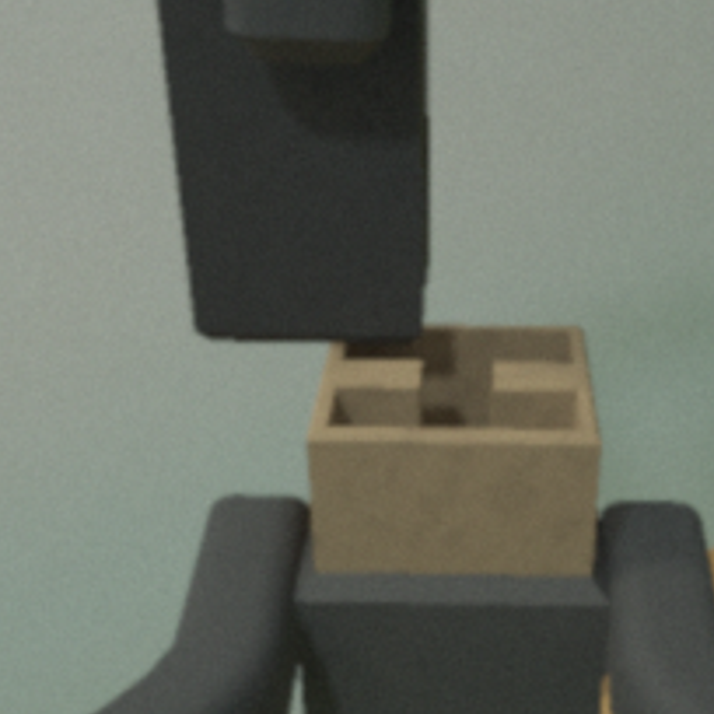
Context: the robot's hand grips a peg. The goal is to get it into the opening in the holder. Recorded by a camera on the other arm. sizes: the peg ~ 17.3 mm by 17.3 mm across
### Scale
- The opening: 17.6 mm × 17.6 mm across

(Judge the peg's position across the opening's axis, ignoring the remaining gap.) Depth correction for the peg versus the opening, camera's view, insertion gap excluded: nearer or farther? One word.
nearer
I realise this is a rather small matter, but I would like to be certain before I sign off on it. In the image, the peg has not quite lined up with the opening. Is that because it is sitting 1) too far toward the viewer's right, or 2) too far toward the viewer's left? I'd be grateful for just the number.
2
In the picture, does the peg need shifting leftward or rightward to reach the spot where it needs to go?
It needs shifting rightward.
